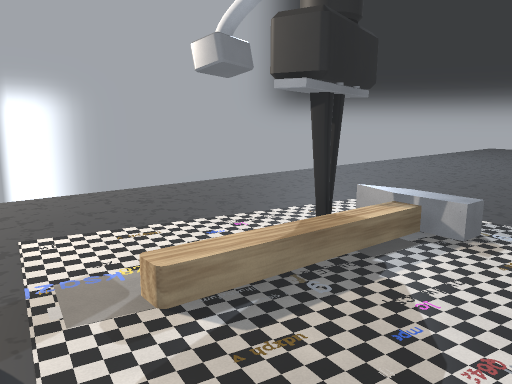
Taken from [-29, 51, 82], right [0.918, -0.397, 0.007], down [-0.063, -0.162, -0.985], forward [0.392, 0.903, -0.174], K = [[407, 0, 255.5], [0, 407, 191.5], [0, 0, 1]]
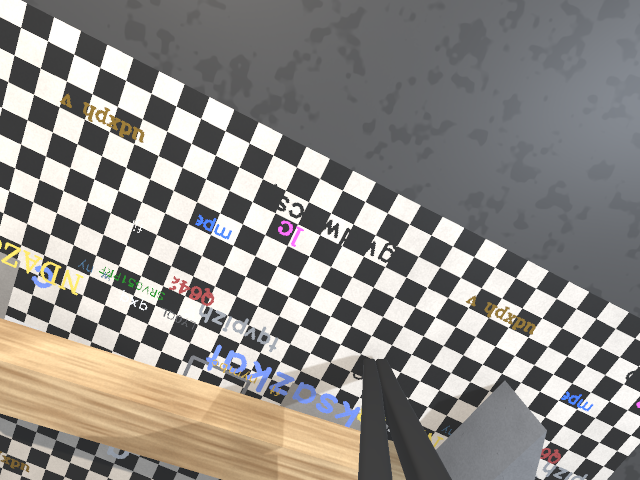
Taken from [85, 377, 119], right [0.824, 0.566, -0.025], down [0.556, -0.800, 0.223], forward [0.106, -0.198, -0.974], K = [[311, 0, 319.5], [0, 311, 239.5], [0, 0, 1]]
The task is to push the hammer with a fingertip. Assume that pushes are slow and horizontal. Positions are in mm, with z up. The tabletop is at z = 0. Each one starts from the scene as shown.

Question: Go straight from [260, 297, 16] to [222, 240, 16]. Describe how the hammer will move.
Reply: It slides, and turns clockwise by about 25° (seen from above).

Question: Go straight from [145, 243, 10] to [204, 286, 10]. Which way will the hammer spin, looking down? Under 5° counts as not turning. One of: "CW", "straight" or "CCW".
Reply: CW

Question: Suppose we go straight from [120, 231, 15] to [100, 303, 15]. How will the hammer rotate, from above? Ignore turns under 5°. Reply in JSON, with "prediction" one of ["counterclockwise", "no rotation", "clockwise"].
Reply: {"prediction": "clockwise"}

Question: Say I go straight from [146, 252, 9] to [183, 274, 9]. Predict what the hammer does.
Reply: It slides, and turns clockwise by about 10° (seen from above).

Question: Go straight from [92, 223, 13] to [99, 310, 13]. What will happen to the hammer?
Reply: It slides, and turns clockwise by about 35° (seen from above).

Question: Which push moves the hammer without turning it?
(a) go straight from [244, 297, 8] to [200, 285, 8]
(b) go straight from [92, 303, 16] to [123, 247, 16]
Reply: (a)
